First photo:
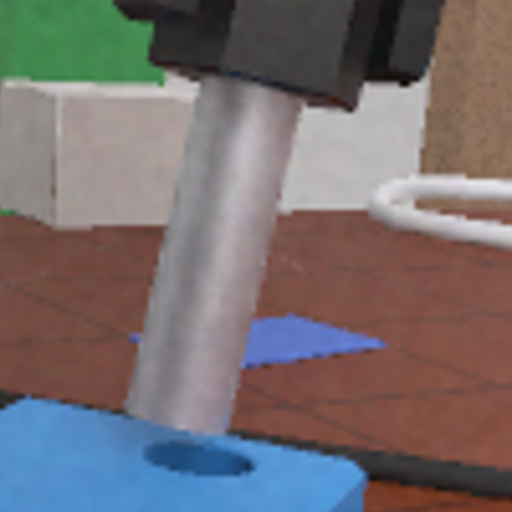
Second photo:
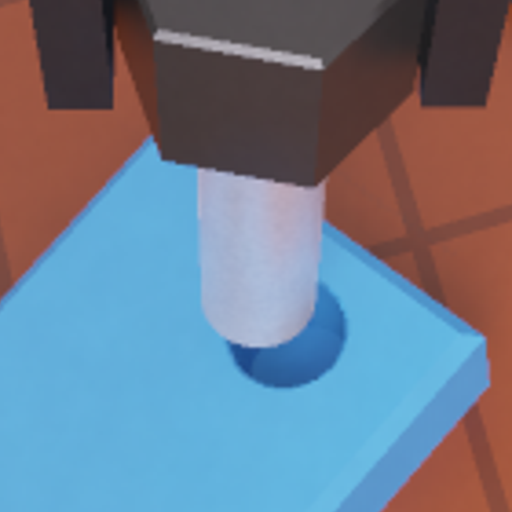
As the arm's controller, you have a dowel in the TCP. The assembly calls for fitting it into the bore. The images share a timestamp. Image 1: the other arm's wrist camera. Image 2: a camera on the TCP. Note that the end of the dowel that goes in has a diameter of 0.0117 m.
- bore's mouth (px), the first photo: [200, 458]
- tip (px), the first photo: [175, 421]
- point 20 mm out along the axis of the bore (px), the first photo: [218, 281]
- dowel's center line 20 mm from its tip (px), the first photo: [215, 246]
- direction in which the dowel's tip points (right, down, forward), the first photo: [-0.22, 0.97, 0.04]
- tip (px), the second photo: [258, 296]
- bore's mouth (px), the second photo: [286, 330]
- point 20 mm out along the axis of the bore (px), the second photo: [254, 246]
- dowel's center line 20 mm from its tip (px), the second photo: [261, 188]
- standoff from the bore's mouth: 4 mm
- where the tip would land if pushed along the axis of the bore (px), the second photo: [263, 309]
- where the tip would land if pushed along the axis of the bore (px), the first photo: [172, 451]

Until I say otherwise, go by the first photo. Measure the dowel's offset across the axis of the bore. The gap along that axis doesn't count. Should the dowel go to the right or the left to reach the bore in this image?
The right

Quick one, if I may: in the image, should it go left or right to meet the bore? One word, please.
right

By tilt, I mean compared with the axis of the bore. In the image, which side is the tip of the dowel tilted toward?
Left

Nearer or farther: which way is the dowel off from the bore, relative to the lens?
Farther

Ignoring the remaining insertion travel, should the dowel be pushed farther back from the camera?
No.

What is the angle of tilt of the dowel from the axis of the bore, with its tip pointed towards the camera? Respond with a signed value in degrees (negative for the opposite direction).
8.4

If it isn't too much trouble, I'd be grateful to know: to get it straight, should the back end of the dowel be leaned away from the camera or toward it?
Toward

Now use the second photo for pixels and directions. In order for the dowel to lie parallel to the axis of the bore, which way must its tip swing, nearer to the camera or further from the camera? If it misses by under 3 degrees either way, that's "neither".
neither
